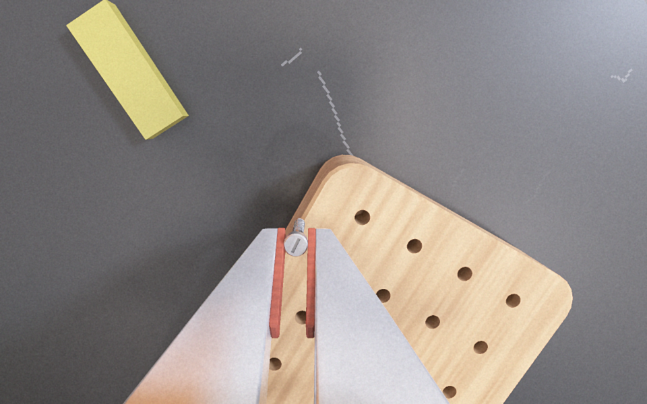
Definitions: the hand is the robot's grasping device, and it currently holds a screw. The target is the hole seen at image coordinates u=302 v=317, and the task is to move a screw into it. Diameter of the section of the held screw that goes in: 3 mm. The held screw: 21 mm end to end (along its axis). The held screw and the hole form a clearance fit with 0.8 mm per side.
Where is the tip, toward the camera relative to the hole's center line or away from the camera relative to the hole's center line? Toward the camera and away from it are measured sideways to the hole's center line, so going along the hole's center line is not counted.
Toward

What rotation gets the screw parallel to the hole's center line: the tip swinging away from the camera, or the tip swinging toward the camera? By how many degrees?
0°

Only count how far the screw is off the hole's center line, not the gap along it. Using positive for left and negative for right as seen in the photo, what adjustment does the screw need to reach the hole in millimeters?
-1.9 mm

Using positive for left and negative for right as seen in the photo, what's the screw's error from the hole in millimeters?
+1.9 mm

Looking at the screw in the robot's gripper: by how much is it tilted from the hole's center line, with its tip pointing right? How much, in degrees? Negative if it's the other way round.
+2
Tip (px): (299, 223)
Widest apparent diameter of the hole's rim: 15 px
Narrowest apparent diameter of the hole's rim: 14 px
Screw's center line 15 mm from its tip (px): (296, 238)
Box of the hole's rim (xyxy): [294, 310, 309, 324]
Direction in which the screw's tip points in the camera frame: [0.00, -0.20, 0.98]
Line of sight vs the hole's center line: 27°

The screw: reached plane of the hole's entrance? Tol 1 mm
Yes
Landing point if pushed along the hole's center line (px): (299, 223)
